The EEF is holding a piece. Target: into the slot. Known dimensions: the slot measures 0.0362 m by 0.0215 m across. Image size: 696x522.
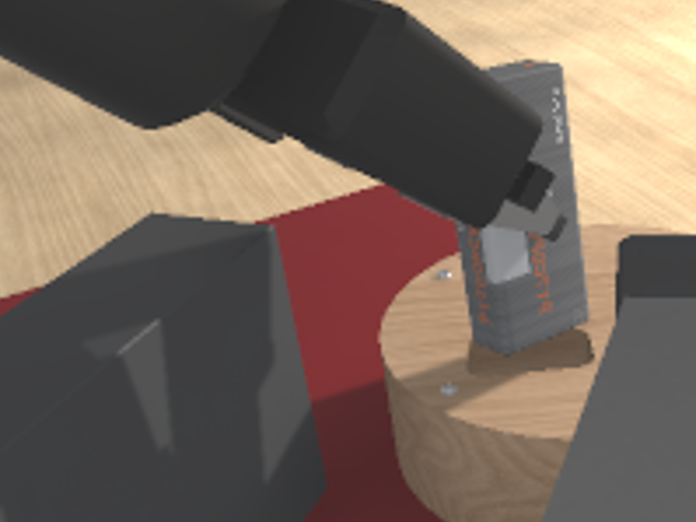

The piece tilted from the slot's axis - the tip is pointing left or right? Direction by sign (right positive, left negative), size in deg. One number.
+3

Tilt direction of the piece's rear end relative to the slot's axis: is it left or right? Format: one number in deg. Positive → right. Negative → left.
-3

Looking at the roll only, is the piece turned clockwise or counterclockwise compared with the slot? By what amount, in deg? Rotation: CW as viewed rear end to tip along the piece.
counterclockwise, 35°

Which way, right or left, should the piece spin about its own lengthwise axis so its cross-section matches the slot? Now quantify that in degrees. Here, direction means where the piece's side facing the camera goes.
left, 35°

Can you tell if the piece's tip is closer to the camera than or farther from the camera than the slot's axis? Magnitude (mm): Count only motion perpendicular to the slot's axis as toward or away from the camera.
closer, 1.1 mm

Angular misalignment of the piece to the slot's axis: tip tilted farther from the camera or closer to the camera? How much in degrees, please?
closer, 8°

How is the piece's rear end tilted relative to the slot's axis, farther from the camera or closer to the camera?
farther
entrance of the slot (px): [529, 351]
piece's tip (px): [532, 331]
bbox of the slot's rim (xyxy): [465, 328, 593, 376]
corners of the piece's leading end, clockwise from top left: [473, 343], [555, 309], [590, 321], [507, 356]
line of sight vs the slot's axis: 59°
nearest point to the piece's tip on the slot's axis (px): [527, 330]
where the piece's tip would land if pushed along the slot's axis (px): [534, 353]
